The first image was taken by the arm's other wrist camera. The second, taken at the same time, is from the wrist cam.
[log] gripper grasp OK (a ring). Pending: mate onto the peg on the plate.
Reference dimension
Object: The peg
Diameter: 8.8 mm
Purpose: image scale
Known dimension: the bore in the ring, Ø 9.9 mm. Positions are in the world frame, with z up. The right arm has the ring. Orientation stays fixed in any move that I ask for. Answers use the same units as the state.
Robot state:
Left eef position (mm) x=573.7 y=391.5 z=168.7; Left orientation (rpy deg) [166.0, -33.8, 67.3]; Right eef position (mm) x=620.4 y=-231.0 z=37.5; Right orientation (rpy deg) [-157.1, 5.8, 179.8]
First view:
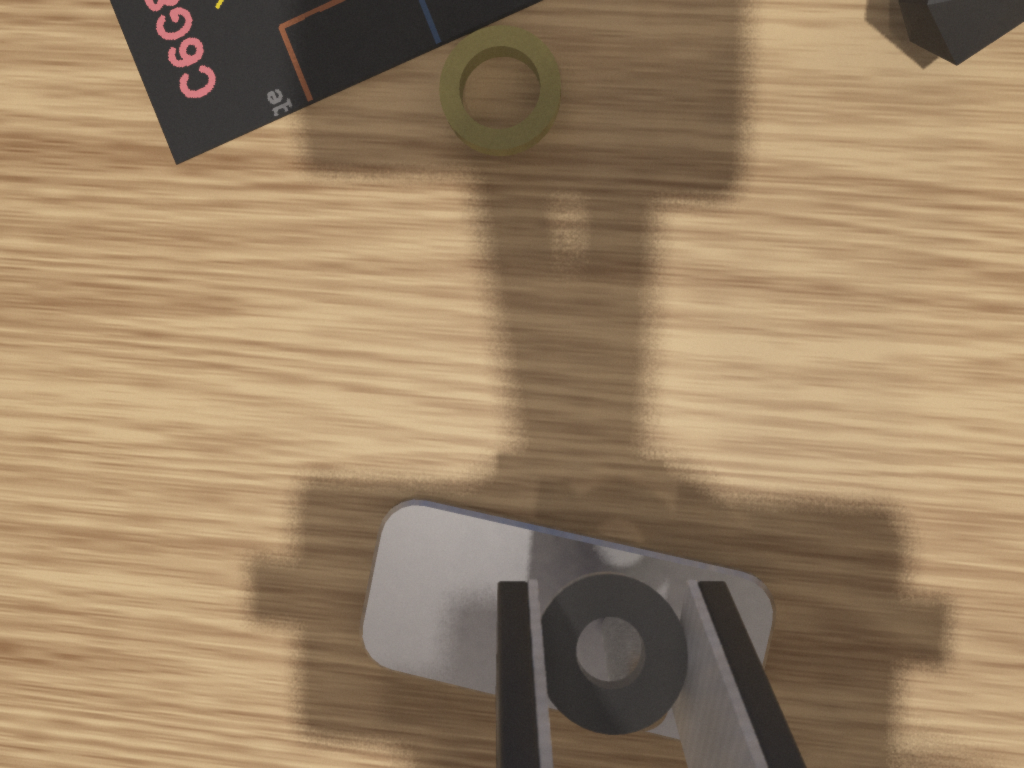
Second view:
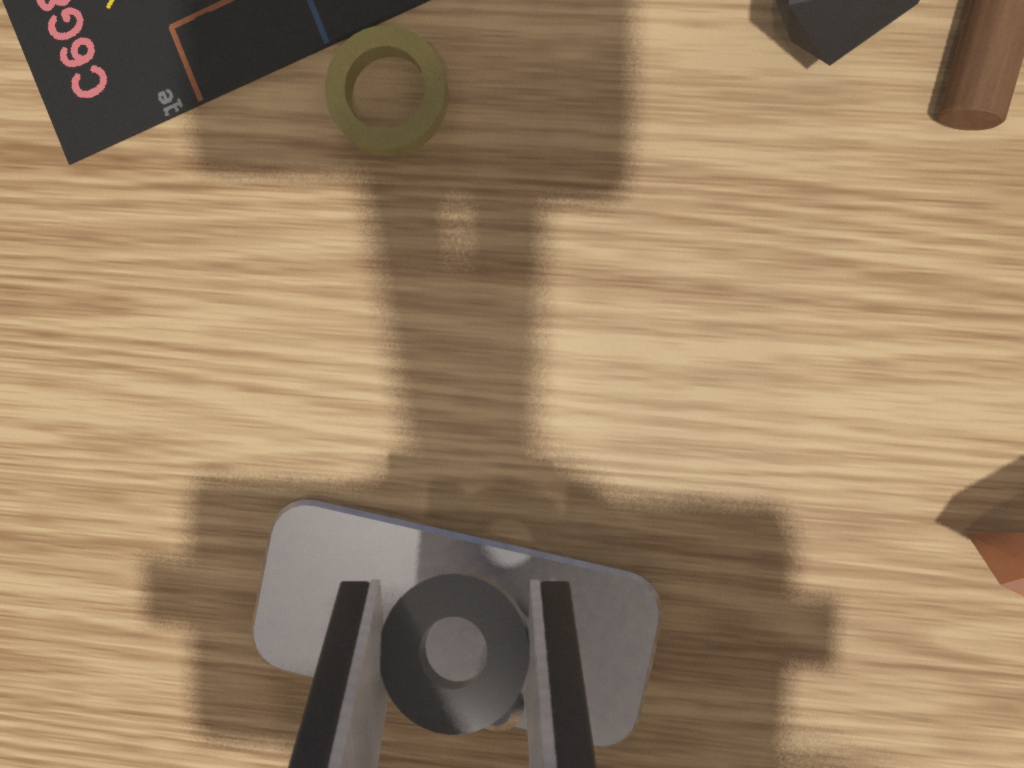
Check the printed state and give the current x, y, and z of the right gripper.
x=620.4 y=-231.0 z=37.5

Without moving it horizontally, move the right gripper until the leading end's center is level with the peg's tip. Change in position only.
x=0.0 y=0.0 z=-2.7
